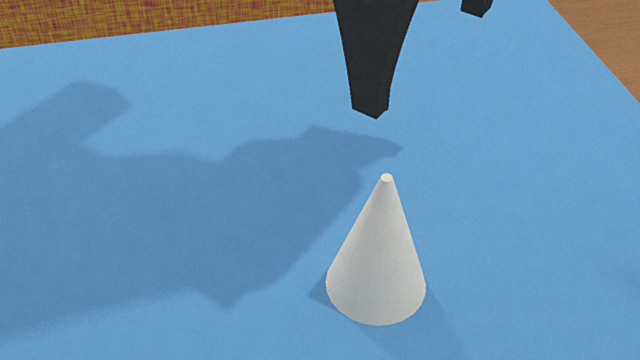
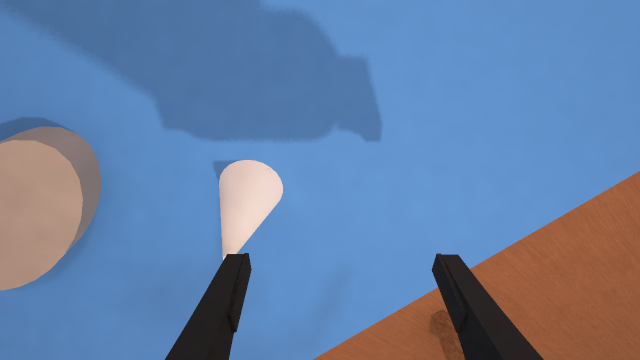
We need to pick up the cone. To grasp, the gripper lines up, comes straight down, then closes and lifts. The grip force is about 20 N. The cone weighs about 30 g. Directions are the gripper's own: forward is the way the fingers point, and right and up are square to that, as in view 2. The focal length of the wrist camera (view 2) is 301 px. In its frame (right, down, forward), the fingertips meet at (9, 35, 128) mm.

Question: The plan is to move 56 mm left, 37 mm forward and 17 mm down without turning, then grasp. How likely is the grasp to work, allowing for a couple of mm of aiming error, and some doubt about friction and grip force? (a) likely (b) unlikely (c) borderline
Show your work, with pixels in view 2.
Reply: Open fingertips: (166, 231) and (306, 231)
Their height above the table: 42 mm
Way in: clear.
The fingers overlap it by 21 mm from their tips.
Width at the pads: 16 mm
Once gripped, the pads press on it about 15° from head-on.
Weight: about 30 g
Center of mass: (245, 203), 1 mm horizontally from the middle of where it's gripped
The pads can hold that.
Answer: a

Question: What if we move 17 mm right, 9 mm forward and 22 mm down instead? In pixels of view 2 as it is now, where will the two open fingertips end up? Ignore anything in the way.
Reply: (293, 278) and (451, 279)

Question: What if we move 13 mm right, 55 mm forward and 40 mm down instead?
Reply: (294, 239) and (413, 239)
